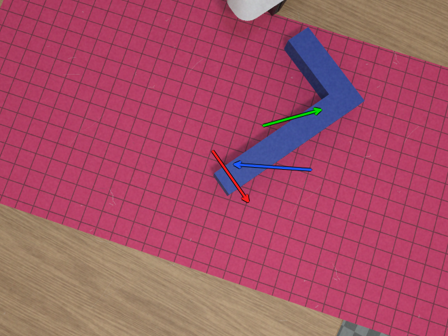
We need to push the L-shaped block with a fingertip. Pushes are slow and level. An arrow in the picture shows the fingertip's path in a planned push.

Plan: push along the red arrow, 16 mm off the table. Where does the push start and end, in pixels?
From (212, 151) to (247, 201)

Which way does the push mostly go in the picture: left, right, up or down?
down

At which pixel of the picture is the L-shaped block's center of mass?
(296, 116)

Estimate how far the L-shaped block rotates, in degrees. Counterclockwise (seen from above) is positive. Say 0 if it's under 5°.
20
